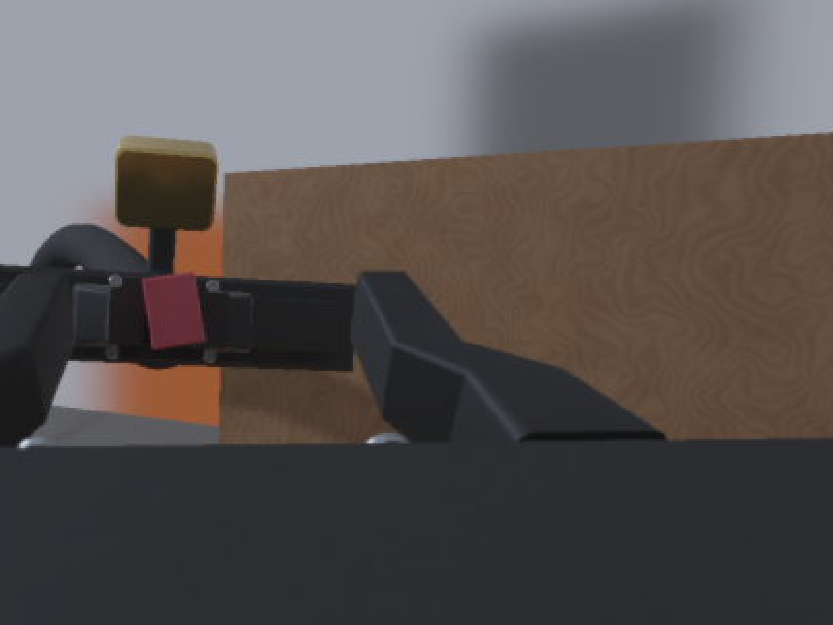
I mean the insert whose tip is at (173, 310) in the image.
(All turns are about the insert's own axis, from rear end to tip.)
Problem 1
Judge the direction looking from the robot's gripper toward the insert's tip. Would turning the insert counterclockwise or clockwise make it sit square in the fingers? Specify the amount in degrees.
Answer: 12° counterclockwise
